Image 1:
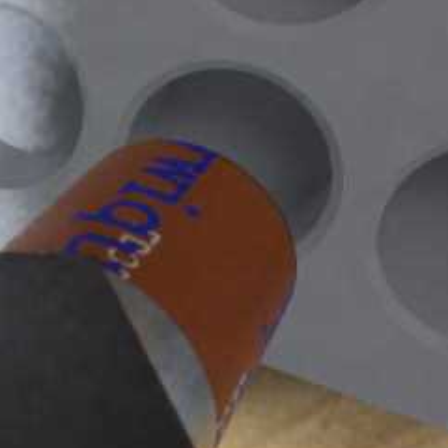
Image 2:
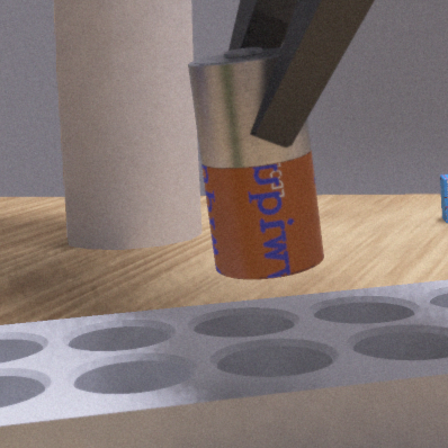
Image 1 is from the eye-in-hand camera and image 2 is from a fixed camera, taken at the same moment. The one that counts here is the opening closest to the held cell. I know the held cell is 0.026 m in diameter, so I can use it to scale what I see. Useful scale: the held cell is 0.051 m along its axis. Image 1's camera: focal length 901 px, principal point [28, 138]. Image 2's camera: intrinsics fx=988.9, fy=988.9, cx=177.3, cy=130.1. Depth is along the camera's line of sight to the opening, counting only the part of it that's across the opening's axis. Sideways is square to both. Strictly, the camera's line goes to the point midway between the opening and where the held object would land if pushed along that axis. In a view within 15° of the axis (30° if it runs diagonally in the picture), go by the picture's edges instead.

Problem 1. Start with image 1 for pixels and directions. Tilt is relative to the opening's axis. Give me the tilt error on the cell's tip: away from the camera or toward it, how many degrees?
Toward the camera, 6°

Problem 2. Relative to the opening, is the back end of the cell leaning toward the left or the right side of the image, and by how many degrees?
Toward the left side, 3 degrees

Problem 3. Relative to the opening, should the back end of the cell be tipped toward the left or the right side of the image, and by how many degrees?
Toward the right side, 3 degrees
